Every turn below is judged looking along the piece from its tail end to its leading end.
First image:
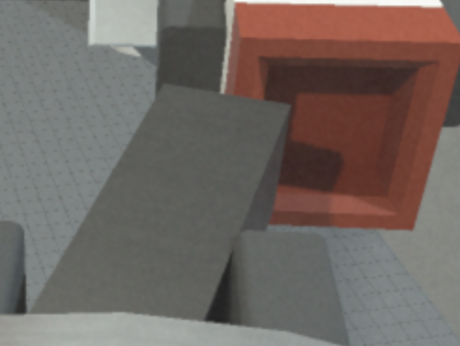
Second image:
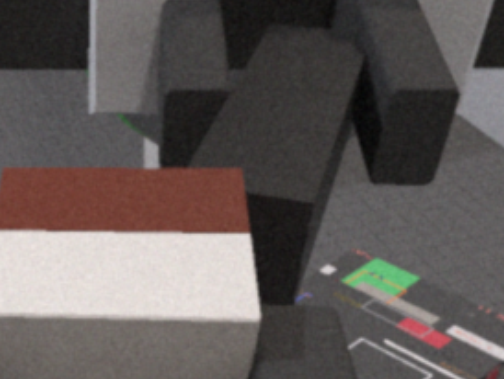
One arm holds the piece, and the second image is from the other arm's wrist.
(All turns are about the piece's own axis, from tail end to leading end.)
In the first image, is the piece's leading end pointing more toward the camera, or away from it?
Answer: away
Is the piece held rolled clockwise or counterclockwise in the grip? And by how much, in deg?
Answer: counterclockwise, 1 degree
